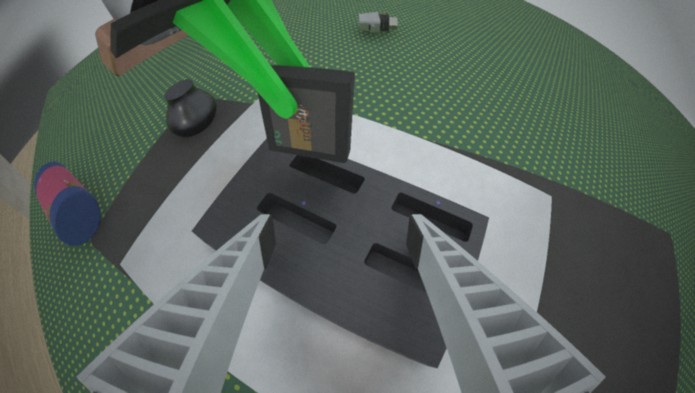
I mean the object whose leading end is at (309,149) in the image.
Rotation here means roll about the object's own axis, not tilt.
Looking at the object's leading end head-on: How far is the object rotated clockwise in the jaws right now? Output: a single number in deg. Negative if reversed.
15
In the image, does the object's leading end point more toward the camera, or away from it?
Away
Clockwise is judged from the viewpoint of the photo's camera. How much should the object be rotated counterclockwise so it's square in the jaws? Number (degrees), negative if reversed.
-15
